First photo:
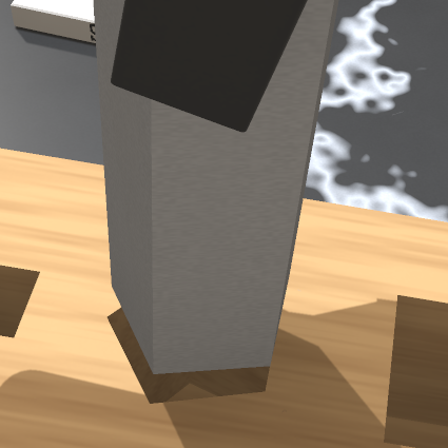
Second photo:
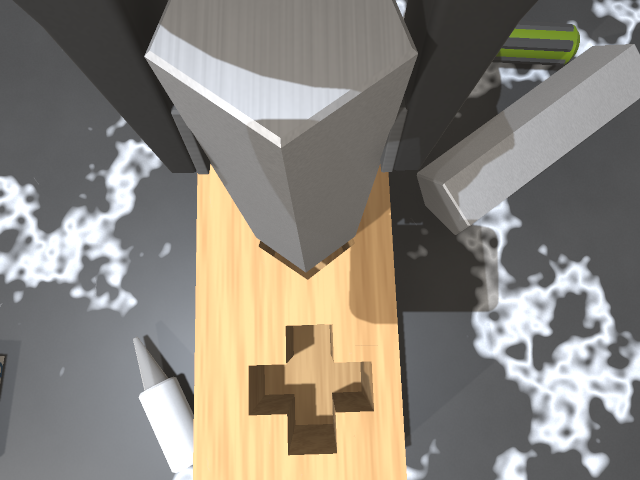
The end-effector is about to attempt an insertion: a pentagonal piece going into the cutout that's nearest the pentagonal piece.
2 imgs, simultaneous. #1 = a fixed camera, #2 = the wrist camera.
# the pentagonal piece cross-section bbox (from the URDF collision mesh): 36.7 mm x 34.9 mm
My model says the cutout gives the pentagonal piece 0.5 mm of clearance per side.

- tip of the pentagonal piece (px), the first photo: (204, 307)
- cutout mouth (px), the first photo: (199, 332)
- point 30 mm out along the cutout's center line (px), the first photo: (200, 241)
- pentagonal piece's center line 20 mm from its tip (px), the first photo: (208, 245)
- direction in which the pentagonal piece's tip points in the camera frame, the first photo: [-0.12, 0.60, 0.79]
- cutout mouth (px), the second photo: (306, 229)
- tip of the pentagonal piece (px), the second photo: (305, 221)
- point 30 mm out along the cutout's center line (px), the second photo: (303, 211)
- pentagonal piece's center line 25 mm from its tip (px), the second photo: (303, 202)
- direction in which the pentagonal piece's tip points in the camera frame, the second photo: [0.00, 0.21, 0.98]
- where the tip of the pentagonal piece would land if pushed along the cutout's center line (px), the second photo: (306, 226)
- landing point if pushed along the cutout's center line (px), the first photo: (204, 333)

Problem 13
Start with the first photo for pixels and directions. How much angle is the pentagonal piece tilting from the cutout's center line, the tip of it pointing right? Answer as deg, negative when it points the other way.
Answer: -2

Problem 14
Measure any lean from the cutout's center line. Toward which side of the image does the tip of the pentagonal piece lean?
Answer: Left

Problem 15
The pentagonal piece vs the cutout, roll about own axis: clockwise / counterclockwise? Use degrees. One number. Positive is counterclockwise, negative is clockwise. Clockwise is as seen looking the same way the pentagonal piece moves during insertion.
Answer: -1

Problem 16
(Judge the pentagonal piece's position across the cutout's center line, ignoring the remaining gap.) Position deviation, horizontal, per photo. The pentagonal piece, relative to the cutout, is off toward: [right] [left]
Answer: Right

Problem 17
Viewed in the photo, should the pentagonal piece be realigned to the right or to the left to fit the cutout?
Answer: Left
